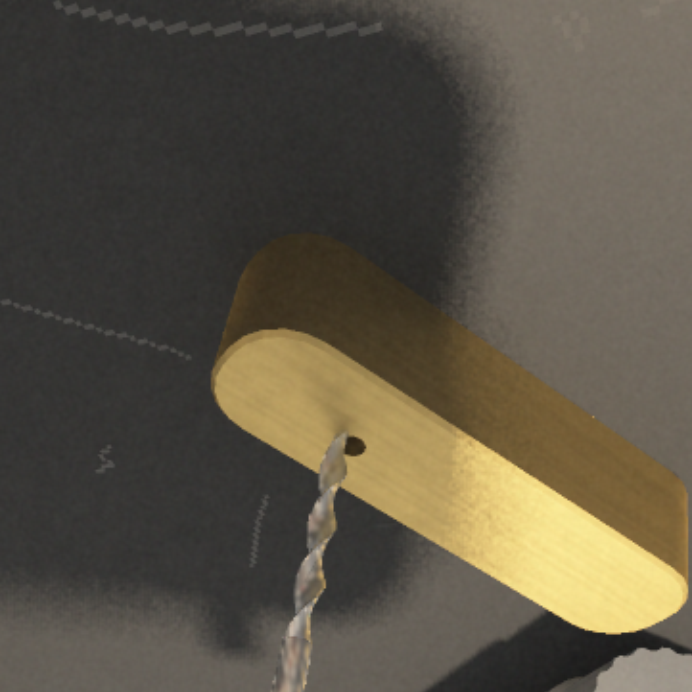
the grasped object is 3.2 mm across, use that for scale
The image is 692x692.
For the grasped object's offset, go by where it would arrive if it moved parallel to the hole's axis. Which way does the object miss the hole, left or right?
left
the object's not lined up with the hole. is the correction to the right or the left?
to the right
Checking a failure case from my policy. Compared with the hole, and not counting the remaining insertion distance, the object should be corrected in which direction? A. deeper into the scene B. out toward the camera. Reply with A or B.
A
